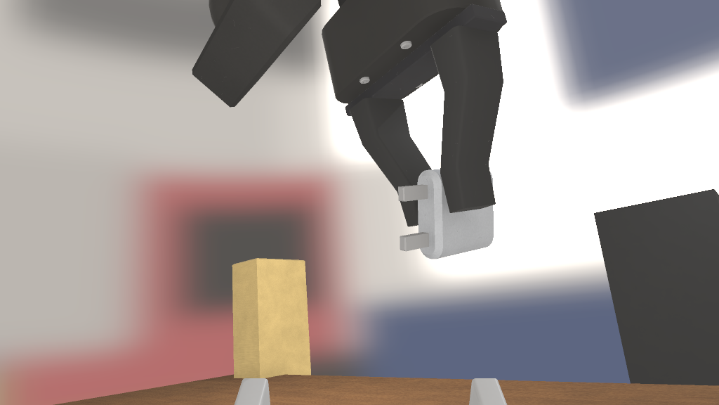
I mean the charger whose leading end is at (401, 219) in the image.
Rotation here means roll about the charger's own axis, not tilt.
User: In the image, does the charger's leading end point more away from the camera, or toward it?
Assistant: toward

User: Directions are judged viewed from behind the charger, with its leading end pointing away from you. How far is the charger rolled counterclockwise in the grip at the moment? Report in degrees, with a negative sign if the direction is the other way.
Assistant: 18

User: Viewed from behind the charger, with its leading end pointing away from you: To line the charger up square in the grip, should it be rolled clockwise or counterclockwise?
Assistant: clockwise

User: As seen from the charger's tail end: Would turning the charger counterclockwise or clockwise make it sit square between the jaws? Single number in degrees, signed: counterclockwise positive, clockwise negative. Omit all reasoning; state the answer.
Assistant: -18
